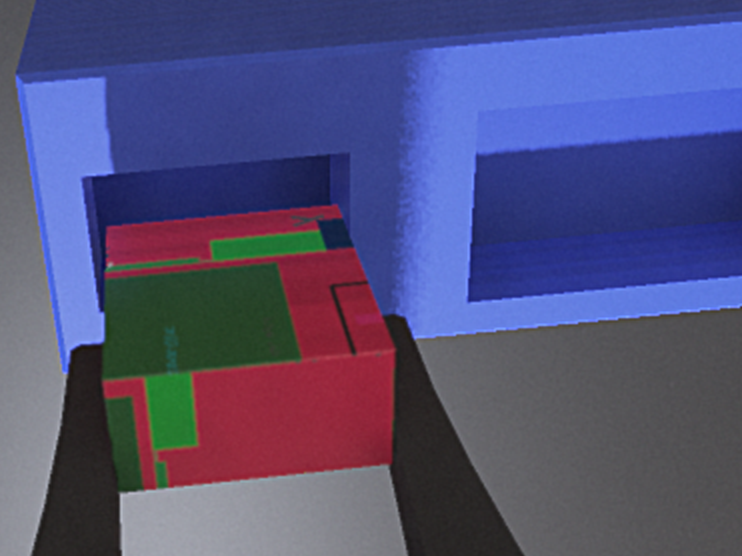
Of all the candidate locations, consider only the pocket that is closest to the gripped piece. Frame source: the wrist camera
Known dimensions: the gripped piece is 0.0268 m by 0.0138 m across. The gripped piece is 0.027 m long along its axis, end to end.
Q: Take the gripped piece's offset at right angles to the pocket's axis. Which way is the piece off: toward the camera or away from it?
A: Toward the camera, 1.2 mm.
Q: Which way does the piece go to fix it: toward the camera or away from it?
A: Away from the camera, 1.2 mm.
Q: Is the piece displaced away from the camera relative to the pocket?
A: No
